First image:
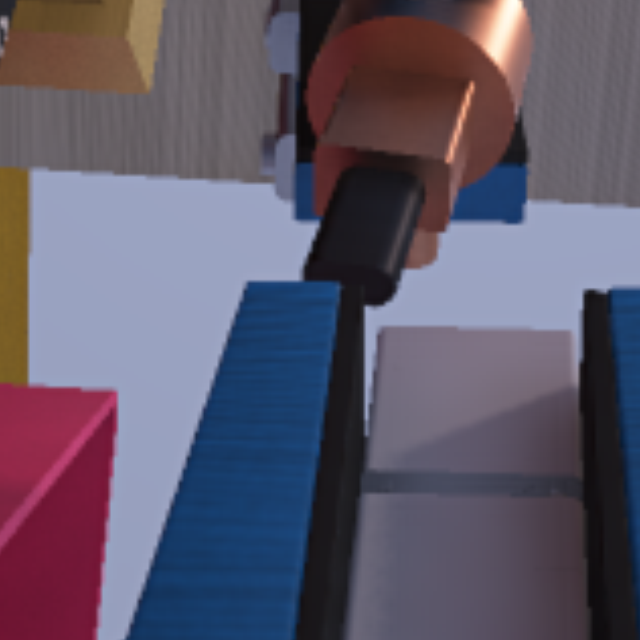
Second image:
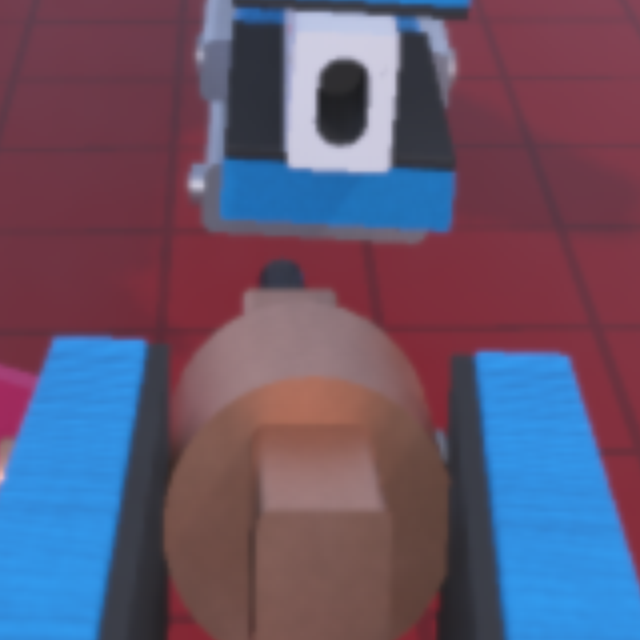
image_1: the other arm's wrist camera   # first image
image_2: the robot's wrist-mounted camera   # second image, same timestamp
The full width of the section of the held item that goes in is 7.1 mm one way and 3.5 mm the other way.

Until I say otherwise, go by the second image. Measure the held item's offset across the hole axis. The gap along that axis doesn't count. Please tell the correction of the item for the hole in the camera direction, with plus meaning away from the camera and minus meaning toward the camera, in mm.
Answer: -8.9 mm
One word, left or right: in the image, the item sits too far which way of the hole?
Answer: left
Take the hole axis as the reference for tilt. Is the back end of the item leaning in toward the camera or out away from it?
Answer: toward
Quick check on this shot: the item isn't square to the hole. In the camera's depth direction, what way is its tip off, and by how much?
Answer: Away from the camera, 7°
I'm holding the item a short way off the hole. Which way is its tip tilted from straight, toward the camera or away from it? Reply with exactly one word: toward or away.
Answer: away
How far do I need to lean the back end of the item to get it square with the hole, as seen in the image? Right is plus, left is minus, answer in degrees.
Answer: -3°
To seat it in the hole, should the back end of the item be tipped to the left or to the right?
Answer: left
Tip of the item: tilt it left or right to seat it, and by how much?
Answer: Right by 3°
